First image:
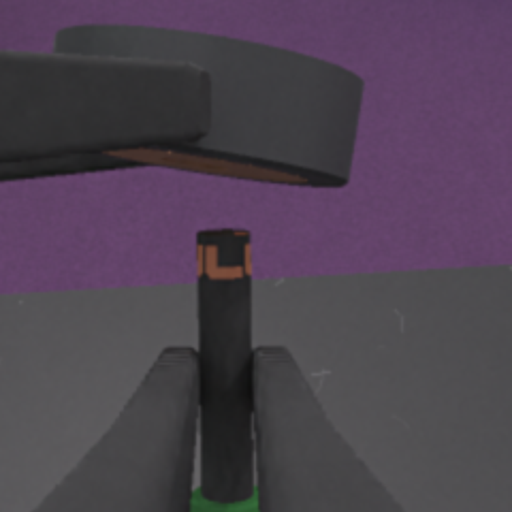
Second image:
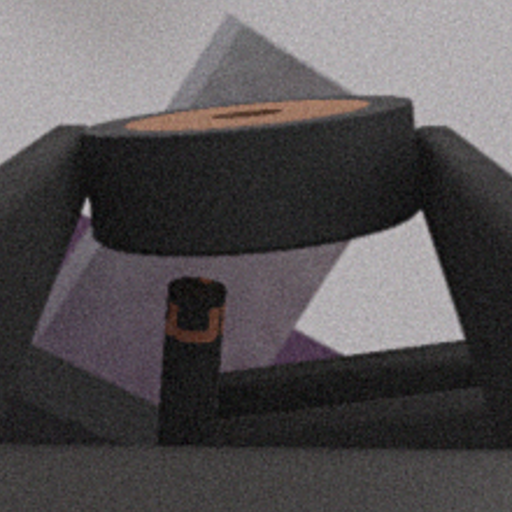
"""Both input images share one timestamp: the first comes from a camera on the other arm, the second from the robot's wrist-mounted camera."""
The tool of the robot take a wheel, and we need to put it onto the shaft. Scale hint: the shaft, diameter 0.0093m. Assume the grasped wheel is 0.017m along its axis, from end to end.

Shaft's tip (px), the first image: (223, 232)
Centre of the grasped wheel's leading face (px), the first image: (194, 163)
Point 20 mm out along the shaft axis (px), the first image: (221, 113)
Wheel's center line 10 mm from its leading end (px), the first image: (203, 102)
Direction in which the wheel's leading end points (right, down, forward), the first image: [-0.15, 0.99, 0.00]
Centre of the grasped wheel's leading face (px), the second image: (257, 221)
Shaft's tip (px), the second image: (197, 287)
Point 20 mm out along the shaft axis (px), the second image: (207, 163)
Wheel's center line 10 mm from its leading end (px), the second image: (250, 156)
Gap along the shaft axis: 12.2 mm
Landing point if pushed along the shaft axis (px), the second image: (250, 297)
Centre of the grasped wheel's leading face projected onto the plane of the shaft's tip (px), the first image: (195, 238)
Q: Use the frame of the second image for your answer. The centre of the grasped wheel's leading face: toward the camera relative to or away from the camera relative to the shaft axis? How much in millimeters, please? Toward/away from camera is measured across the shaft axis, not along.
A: Toward, 2.4 mm
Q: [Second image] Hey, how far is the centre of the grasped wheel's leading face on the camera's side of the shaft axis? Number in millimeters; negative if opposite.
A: 2.4
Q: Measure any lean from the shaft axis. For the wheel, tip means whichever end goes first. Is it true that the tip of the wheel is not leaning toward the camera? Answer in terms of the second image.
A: No
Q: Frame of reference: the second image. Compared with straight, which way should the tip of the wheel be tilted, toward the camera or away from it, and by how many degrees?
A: Away from the camera, 7°
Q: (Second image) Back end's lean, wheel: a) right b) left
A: b
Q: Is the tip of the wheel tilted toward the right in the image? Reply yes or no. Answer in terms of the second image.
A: yes
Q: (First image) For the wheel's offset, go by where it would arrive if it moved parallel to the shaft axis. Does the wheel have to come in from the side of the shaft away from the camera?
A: No
